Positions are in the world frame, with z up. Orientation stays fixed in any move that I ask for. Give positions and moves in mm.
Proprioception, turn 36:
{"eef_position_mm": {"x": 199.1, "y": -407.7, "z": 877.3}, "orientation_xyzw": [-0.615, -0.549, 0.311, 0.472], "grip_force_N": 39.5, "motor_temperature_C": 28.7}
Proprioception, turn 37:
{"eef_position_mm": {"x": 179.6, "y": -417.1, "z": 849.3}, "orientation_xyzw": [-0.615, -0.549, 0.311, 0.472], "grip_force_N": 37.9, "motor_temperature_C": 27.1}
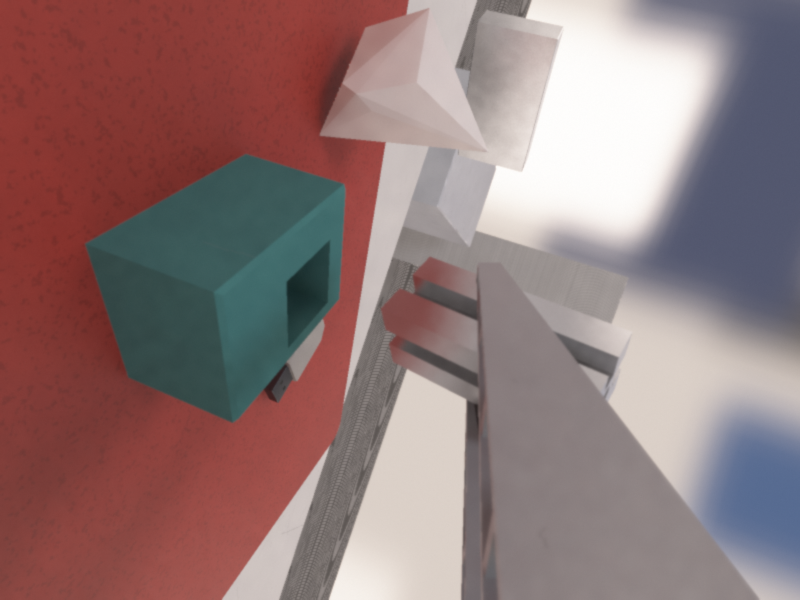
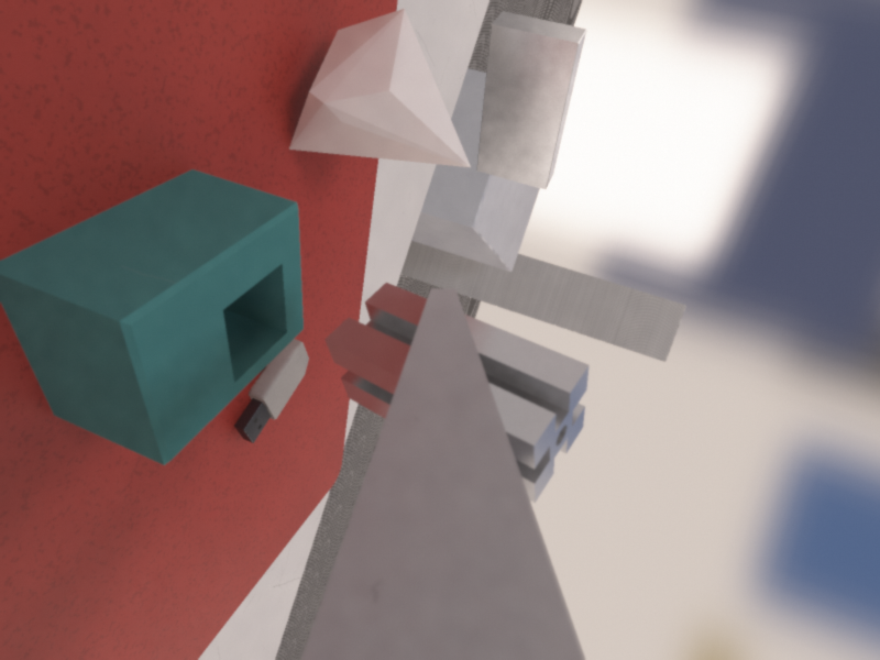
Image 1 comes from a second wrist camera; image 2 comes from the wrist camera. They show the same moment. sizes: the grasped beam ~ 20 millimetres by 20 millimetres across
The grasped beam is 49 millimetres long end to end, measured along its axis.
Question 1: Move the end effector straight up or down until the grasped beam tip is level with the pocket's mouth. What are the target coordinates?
{"x": 179.6, "y": -417.1, "z": 822.4}
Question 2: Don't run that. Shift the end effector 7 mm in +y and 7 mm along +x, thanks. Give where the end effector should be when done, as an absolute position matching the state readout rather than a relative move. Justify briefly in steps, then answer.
Now at {"x": 179.6, "y": -417.1, "z": 849.3}
Move by {"x": 7.0, "y": 7.0, "z": 0.0}
x: 179.6 + 7.0 = 186.6
y: -417.1 + 7.0 = -410.1
z: 849.3 + 0.0 = 849.3
Answer: {"x": 186.6, "y": -410.1, "z": 849.3}
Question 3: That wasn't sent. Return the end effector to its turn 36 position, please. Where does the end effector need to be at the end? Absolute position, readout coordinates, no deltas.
{"x": 199.1, "y": -407.7, "z": 877.3}
